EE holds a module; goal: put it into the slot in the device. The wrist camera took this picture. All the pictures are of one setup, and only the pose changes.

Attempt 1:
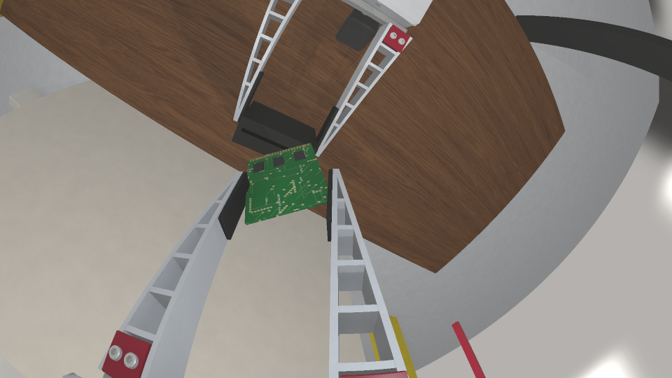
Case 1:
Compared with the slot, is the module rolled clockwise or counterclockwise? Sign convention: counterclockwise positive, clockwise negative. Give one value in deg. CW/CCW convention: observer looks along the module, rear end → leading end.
39
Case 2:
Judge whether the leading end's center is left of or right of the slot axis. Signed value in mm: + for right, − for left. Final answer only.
8
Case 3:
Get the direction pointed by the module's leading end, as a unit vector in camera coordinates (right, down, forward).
[-0.25, -0.59, 0.77]

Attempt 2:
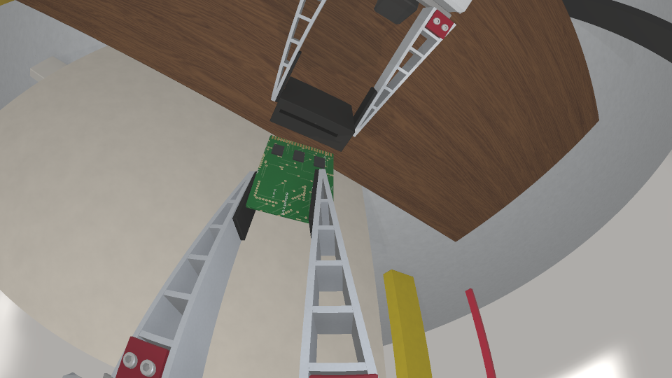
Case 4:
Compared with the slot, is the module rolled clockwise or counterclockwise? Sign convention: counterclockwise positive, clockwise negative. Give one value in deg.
7
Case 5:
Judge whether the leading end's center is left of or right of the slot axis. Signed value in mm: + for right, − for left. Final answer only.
-2
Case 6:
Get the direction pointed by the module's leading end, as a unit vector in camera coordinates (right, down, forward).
[0.00, -0.70, 0.71]

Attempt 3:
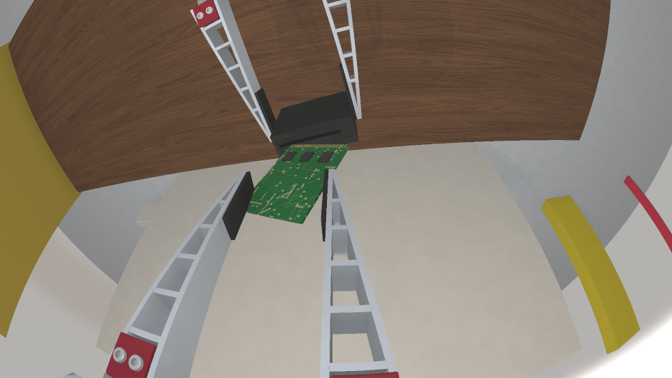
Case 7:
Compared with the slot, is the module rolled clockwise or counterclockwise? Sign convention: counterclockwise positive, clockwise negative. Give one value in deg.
0
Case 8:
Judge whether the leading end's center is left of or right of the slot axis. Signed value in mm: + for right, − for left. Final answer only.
7
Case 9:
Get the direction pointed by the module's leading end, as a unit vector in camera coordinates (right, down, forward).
[0.39, -0.68, 0.62]

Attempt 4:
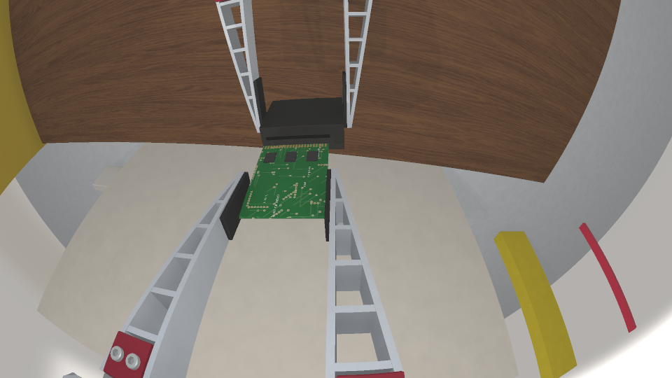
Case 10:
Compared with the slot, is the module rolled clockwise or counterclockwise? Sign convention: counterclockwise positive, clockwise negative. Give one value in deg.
0
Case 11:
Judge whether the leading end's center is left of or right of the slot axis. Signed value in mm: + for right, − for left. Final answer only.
0
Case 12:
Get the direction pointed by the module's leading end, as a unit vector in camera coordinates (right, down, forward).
[0.00, -0.70, 0.71]
